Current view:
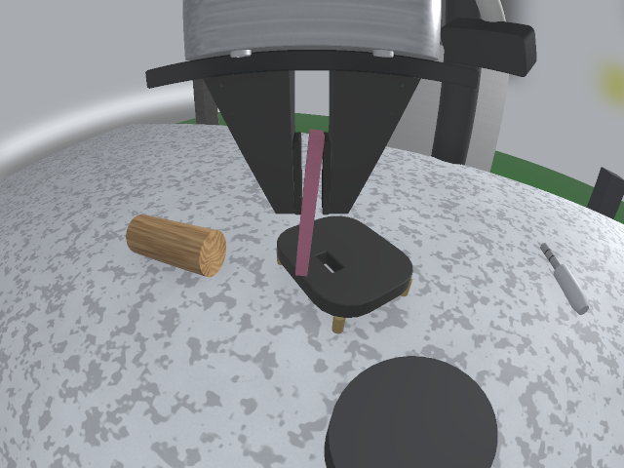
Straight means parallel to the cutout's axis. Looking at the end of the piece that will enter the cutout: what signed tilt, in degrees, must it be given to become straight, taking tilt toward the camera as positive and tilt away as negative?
-4°

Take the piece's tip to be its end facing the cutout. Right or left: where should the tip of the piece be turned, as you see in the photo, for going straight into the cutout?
right

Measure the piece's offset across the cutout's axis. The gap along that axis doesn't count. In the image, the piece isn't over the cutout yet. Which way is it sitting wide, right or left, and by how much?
Left, 11.4 mm

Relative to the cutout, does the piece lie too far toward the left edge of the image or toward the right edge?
It lies too far toward the left edge.

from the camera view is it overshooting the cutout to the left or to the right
to the left

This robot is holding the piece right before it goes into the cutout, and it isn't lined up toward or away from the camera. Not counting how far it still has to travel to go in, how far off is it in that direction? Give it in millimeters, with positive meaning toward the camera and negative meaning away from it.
+13.5 mm

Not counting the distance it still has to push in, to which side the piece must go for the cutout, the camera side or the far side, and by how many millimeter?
To the far side, 13.5 mm.

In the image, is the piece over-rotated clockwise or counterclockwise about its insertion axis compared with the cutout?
clockwise

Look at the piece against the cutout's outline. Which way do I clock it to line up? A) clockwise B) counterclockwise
B
